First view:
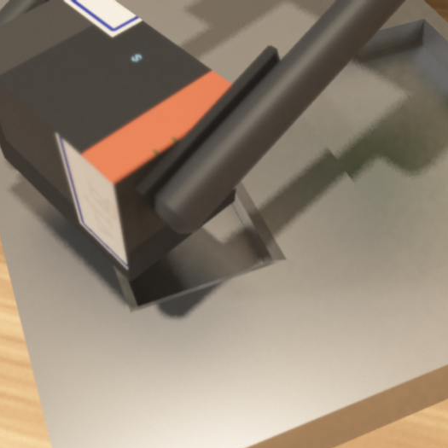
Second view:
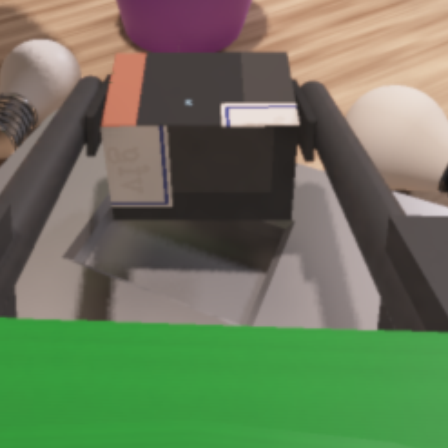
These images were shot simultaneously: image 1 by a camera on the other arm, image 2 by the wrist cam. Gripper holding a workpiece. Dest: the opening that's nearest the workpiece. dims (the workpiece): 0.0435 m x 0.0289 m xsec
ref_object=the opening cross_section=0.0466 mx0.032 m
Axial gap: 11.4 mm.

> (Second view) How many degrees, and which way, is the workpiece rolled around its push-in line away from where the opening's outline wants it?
22° counterclockwise.
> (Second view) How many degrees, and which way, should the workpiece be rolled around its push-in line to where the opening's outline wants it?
22° clockwise.
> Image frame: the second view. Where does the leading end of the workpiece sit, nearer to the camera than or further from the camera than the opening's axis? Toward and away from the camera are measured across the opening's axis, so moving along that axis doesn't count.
further
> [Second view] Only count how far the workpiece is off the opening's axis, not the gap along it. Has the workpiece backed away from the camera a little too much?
Yes
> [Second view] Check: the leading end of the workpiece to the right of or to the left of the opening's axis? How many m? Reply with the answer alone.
0.0052 m right
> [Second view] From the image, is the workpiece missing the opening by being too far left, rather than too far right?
No
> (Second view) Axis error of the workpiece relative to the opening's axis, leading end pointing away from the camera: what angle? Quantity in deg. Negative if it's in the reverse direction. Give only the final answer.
-1
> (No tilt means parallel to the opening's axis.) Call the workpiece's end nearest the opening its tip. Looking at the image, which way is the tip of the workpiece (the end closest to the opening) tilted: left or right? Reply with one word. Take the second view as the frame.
right
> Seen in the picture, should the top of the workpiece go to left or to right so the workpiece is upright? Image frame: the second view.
right
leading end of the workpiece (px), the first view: (117, 179)
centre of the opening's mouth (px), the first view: (170, 200)
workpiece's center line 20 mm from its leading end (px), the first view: (106, 112)
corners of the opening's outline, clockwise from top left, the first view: (79, 152), (197, 120), (274, 255), (137, 302)
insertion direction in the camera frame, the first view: [0.00, 0.58, 0.81]
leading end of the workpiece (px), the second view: (202, 179)
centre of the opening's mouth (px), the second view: (181, 238)
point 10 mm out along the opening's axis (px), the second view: (181, 212)
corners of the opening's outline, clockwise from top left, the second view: (131, 172), (286, 223), (245, 321), (72, 254)
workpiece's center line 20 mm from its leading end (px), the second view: (201, 120)
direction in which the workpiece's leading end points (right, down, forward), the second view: [0.04, 0.81, 0.58]
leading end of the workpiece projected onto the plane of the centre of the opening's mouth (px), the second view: (202, 209)
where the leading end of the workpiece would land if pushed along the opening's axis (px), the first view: (123, 212)
